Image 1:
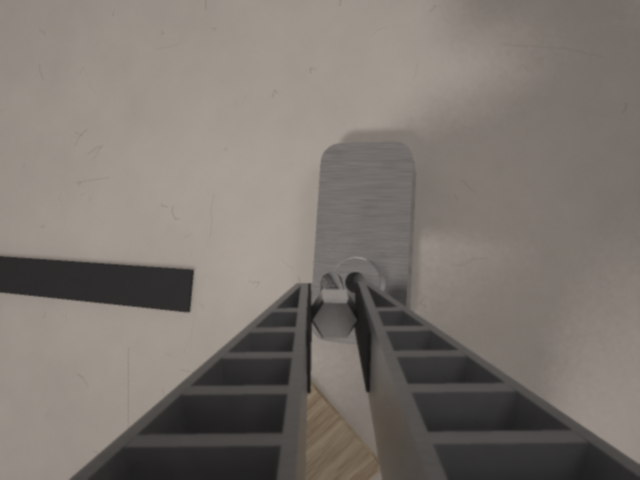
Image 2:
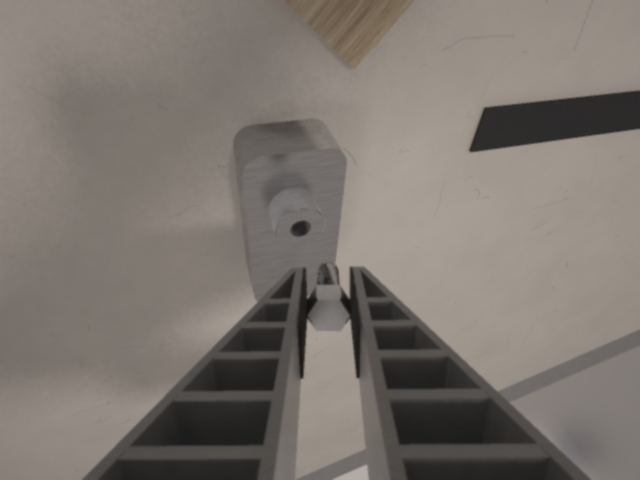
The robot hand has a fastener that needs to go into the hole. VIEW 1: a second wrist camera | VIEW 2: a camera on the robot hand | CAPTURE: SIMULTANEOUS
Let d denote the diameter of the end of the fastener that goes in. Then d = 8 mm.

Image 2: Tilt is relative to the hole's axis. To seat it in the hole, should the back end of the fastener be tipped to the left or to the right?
right
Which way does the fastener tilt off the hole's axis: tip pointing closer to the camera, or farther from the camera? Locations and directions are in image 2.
farther
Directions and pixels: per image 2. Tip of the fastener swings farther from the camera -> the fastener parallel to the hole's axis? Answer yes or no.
no
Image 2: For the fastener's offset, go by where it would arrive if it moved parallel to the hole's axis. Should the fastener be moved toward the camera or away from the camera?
toward the camera
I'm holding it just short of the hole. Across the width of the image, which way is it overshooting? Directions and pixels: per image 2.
To the right.
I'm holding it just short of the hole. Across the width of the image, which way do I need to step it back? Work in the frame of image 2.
To the left.
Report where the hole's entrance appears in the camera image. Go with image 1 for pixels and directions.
(355,282)
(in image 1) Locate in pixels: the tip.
(331,281)
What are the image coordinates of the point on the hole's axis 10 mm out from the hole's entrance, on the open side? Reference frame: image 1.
(350,282)
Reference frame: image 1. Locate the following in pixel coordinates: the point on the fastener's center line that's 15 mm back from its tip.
(333,299)
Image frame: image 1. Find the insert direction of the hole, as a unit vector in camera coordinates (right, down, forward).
[0.29, 0.11, 0.95]
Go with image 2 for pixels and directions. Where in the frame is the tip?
(327,270)
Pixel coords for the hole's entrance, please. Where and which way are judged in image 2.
(300,228)
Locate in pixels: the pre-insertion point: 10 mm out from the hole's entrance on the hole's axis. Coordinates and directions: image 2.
(307,246)
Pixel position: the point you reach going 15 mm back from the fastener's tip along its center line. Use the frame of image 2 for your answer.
(328,292)
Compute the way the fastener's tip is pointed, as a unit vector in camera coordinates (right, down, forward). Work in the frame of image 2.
[0.01, -0.39, 0.92]
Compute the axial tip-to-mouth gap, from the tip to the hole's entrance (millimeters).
24
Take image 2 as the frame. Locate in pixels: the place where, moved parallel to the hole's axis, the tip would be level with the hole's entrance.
(309,227)
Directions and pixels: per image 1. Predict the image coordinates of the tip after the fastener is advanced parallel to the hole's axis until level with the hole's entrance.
(346,281)
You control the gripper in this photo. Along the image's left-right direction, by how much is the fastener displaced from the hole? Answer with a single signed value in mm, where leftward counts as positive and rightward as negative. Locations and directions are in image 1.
+4 mm
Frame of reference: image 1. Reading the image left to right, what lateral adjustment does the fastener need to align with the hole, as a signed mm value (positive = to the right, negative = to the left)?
+4 mm
